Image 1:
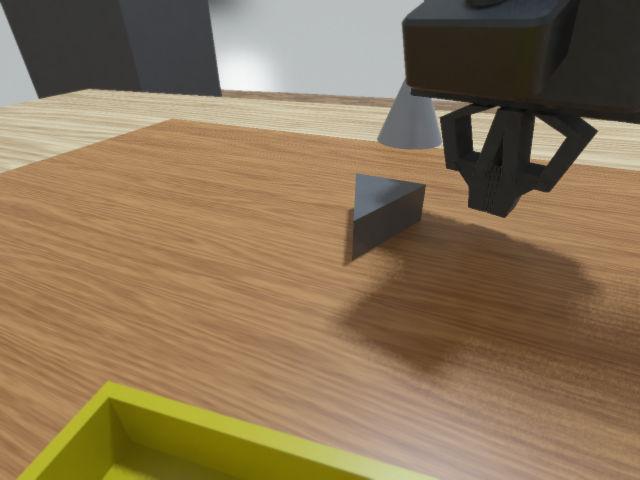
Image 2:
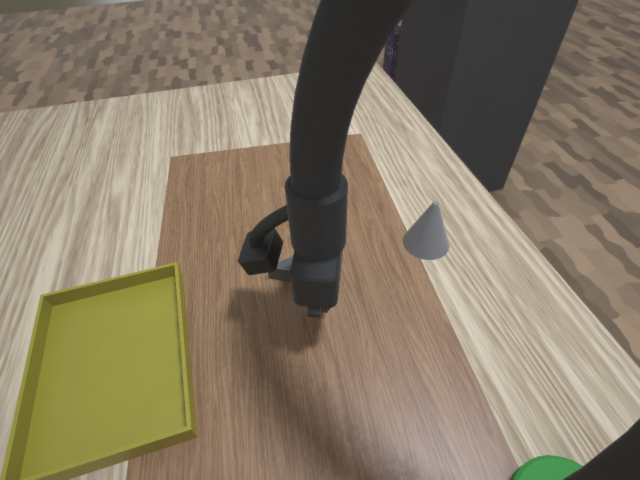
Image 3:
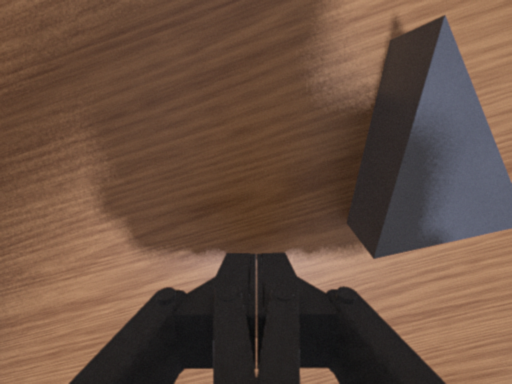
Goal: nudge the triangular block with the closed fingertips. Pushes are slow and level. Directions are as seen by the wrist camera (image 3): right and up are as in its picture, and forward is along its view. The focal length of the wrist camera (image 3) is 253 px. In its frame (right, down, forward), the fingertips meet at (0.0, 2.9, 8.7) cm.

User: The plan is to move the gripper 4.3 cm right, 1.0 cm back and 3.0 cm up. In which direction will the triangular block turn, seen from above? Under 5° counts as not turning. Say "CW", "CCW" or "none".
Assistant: CCW
